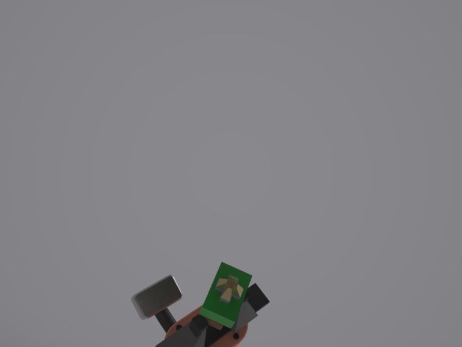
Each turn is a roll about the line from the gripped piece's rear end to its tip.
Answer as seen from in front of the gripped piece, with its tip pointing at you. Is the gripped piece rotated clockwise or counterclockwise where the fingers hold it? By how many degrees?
32° counterclockwise
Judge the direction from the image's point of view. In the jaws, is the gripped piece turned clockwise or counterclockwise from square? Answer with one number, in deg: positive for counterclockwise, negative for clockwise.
32
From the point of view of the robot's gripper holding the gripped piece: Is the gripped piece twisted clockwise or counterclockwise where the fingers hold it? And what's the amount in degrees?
32° clockwise
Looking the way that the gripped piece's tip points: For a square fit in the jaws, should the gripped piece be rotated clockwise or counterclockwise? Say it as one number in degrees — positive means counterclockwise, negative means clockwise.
32
